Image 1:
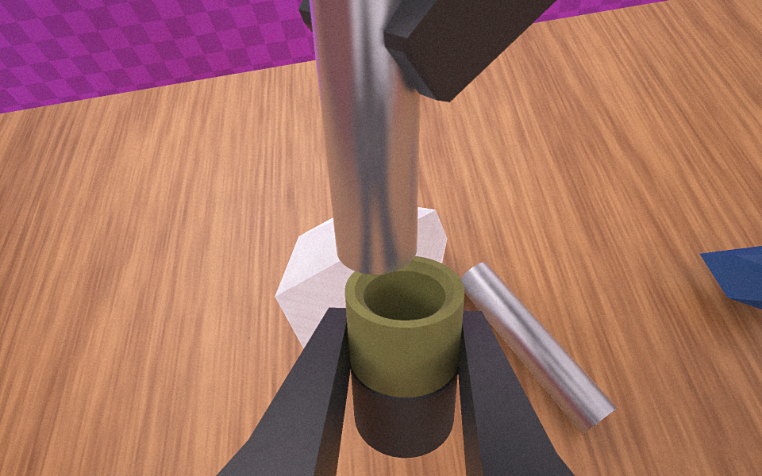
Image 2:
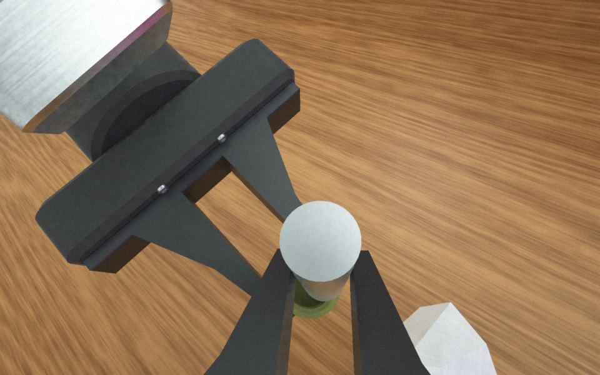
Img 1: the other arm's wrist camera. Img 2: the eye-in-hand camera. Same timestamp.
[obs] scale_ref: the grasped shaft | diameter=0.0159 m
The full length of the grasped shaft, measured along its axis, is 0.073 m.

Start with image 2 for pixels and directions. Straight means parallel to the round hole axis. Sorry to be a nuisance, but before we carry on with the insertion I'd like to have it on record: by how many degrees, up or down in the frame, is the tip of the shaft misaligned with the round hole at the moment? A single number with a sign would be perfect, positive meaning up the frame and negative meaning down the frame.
-4°
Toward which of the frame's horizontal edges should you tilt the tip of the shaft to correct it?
Toward the top edge
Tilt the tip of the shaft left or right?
Left
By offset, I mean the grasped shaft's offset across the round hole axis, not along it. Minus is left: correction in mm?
-5 mm
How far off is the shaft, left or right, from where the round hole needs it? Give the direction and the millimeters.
5 mm right
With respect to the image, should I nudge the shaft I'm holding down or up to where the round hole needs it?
down
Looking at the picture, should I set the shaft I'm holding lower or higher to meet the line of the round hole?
lower
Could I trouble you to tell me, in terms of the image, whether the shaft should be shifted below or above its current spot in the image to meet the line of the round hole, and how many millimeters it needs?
Below, 3 mm
